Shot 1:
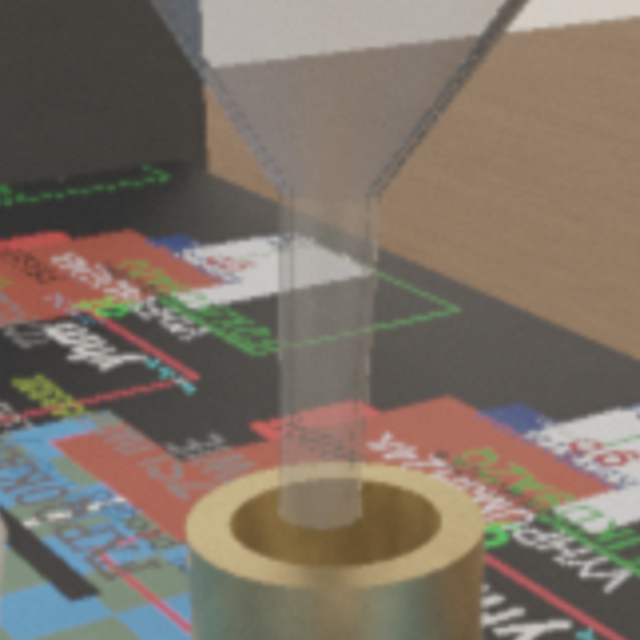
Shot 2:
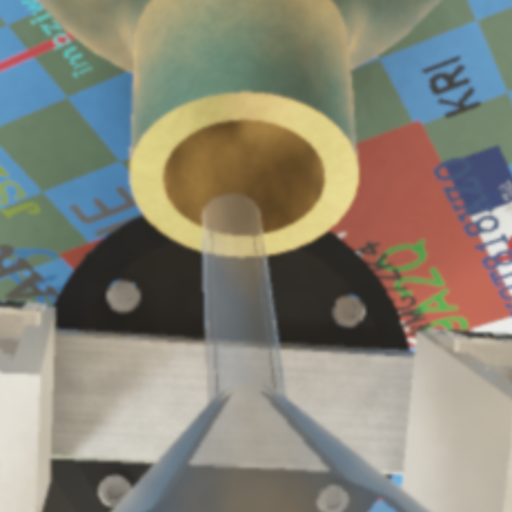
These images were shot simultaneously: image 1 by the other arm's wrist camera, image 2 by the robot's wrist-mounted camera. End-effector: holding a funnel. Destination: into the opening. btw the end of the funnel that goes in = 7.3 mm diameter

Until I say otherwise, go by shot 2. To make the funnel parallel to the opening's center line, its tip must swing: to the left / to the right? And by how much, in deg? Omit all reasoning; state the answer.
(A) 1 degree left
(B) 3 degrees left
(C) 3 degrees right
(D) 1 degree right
C
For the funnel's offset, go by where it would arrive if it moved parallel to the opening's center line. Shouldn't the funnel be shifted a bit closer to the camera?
Yes
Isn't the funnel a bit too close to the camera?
No
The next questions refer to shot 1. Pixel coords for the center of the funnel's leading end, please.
[319, 514]
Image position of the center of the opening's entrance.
[335, 520]
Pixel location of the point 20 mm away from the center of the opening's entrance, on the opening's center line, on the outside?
[331, 269]
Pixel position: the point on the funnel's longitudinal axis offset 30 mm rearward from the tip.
[332, 111]
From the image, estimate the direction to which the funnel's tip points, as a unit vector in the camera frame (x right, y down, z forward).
[-0.05, 0.95, 0.31]
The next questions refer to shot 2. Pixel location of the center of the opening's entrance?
[244, 180]
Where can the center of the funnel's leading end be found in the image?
[230, 215]
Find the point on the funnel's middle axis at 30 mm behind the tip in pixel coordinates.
[252, 460]
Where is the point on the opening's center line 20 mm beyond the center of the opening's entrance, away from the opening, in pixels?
[247, 344]
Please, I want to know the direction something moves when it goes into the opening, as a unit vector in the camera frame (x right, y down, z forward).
[-0.03, -0.88, 0.47]
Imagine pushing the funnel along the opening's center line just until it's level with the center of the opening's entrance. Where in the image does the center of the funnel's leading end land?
[230, 201]
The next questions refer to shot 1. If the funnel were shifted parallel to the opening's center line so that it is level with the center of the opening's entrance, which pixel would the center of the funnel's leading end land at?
[320, 537]
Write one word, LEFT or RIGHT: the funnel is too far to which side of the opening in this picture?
LEFT
